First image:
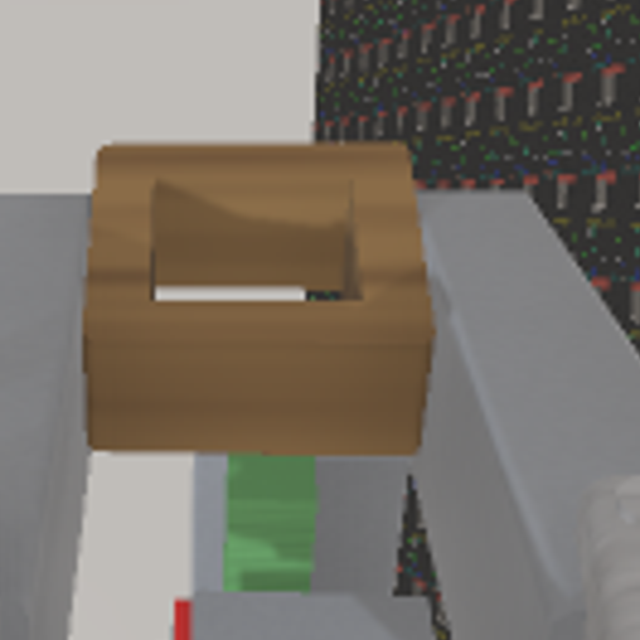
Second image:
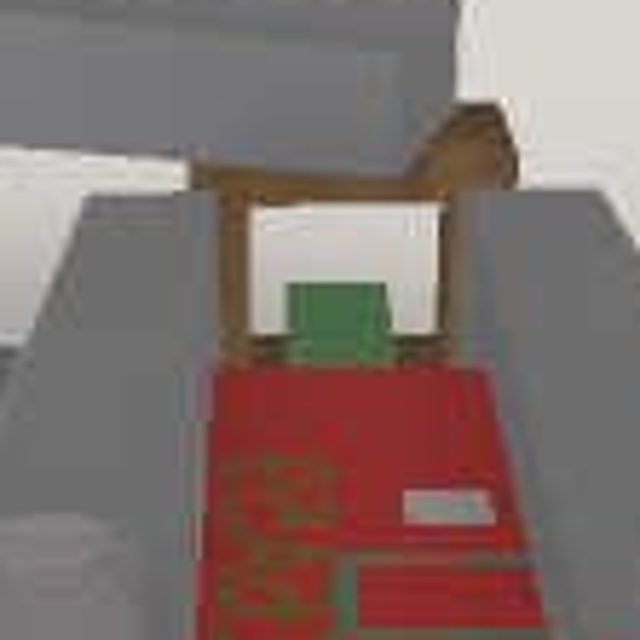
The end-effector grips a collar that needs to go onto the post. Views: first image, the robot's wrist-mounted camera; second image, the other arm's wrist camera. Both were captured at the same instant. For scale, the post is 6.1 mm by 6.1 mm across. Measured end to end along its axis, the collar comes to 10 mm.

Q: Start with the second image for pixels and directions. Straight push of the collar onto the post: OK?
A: Yes. It's lined up and straight, so guide it straight on.

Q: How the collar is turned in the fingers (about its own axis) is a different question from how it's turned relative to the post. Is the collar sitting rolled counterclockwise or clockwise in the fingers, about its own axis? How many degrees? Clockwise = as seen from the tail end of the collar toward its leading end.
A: 0 deg

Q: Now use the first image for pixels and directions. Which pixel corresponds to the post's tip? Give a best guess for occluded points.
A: x=271, y=469

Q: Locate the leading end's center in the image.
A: x=248, y=349

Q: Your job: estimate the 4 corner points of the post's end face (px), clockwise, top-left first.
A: x=227, y=439, x=313, y=440, x=317, y=501, x=228, y=499

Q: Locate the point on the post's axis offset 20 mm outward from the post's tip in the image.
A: x=284, y=245

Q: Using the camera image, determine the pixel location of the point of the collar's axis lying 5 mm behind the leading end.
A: x=251, y=291

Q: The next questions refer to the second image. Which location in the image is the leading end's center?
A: x=349, y=298

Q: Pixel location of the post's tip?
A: x=334, y=329

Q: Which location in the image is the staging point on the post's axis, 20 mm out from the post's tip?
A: x=327, y=222

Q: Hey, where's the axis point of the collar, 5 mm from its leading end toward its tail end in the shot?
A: x=346, y=272

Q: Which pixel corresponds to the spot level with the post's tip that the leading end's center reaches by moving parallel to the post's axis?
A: x=354, y=358

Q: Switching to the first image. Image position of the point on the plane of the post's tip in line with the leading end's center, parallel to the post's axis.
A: x=244, y=457
